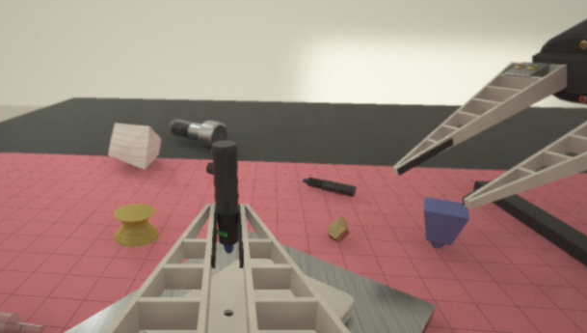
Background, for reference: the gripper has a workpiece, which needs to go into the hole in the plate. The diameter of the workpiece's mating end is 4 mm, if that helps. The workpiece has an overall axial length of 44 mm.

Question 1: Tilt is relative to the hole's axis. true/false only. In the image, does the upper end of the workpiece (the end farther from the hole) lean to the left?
true
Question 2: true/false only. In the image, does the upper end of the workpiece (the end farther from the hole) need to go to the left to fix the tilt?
false
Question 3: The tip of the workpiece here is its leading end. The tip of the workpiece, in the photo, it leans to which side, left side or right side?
right
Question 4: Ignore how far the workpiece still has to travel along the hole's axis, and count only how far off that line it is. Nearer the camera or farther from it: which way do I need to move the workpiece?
Nearer the camera.
